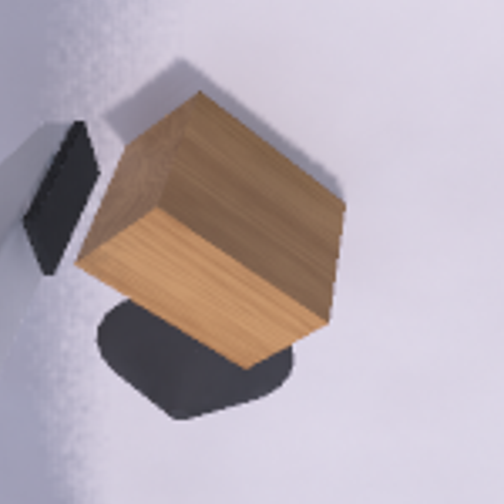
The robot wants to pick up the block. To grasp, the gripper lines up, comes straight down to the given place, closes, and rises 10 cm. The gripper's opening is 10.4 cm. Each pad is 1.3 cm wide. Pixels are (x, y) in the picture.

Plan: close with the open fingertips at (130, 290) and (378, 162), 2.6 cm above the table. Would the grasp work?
Yes.
